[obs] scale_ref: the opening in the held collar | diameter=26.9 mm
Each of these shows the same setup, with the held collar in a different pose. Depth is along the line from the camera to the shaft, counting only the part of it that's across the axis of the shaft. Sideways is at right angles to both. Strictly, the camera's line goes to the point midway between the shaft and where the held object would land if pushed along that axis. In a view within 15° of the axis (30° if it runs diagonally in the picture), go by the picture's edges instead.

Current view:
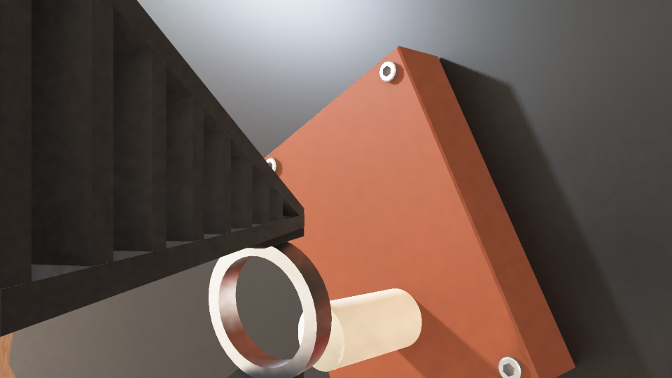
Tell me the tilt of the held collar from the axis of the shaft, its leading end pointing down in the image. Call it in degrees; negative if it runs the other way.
-8

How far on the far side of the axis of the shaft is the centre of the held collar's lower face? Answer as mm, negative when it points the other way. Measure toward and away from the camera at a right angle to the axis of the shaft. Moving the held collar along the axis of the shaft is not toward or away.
+1.8

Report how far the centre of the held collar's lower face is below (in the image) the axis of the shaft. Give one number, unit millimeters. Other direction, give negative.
-9.9
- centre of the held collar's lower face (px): (275, 305)
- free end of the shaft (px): (320, 337)

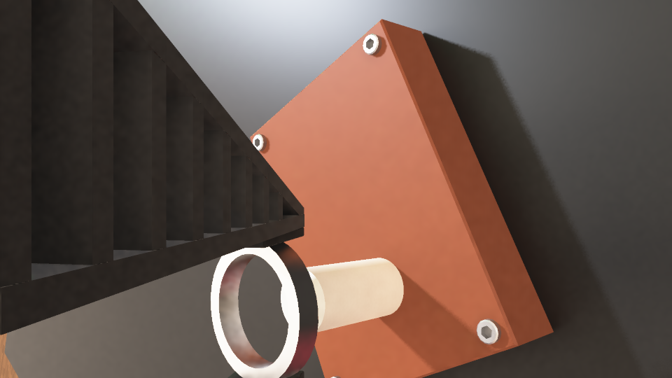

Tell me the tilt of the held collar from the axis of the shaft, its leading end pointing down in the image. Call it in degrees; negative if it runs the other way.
0

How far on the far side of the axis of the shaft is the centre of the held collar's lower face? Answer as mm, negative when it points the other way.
0.0

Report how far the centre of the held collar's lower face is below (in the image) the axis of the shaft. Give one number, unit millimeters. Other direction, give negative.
0.0
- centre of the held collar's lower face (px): (271, 307)
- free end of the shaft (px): (302, 301)

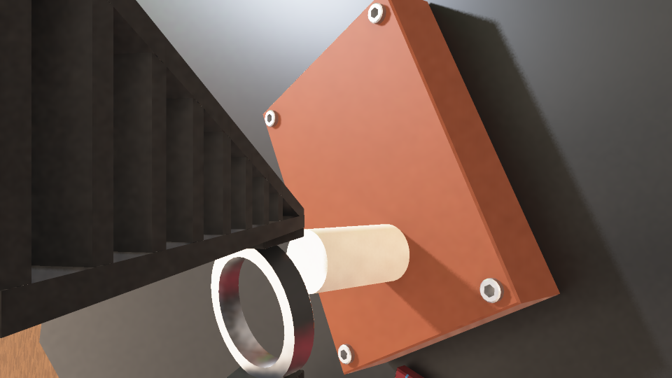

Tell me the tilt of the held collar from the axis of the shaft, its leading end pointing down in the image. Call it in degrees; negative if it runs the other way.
-9

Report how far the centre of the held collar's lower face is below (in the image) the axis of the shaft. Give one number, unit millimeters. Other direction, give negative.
+9.4
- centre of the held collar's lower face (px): (269, 304)
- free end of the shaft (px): (306, 261)

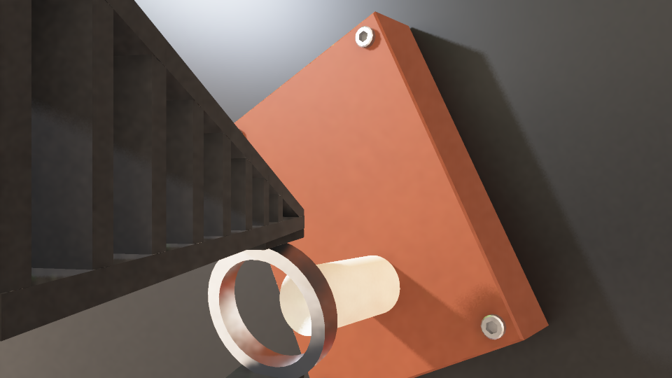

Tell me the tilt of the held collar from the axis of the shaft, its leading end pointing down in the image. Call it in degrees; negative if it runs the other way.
-14

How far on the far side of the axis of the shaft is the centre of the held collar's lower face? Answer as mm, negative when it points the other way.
+5.0
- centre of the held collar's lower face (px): (277, 304)
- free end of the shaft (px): (305, 301)

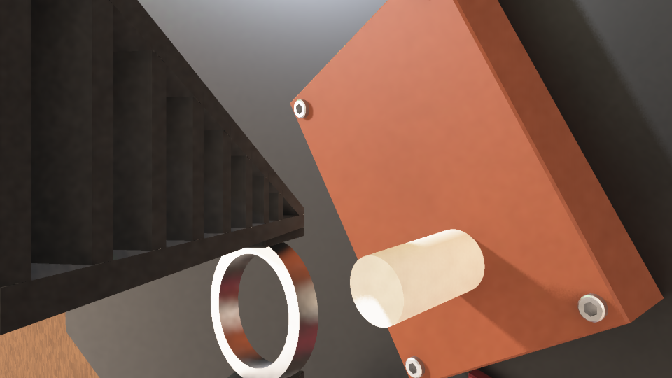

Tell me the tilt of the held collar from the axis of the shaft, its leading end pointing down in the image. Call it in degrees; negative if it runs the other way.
+7

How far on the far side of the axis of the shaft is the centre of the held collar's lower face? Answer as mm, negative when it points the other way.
+23.3
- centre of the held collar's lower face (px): (271, 307)
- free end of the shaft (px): (375, 291)

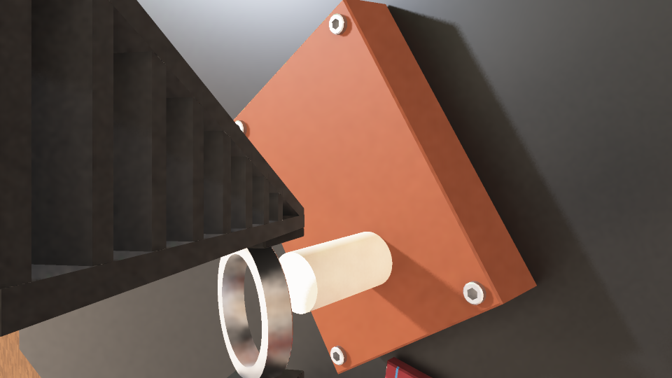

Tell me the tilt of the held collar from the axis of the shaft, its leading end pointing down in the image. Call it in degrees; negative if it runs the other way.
+9

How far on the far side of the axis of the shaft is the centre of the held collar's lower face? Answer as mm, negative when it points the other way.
-4.2

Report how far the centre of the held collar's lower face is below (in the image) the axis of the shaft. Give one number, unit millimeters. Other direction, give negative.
+3.0
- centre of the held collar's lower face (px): (263, 306)
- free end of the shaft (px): (295, 283)

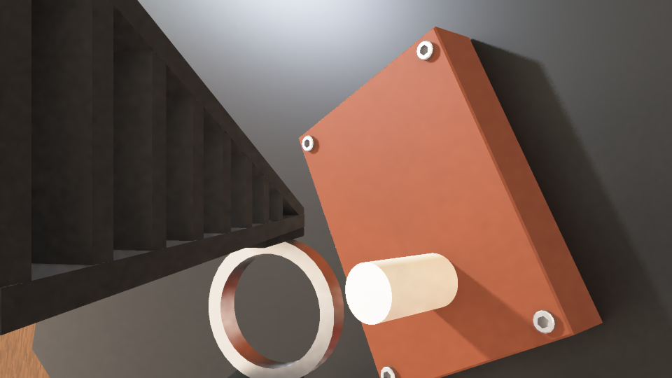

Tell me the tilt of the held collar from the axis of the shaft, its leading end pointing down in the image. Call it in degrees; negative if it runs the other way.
-4

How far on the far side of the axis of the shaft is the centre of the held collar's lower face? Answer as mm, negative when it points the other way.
+4.5

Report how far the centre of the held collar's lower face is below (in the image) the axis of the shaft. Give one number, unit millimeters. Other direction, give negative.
-0.8
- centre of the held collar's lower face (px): (280, 306)
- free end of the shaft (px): (367, 293)

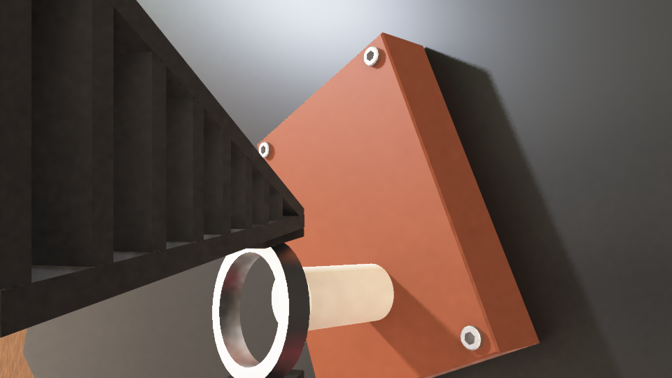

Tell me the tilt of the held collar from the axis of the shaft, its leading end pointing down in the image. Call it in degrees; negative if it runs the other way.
+4

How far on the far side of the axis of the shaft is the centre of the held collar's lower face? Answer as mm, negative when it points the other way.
-5.2

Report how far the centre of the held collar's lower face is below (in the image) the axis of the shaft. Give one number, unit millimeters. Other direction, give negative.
+1.5
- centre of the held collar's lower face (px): (268, 308)
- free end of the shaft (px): (290, 300)
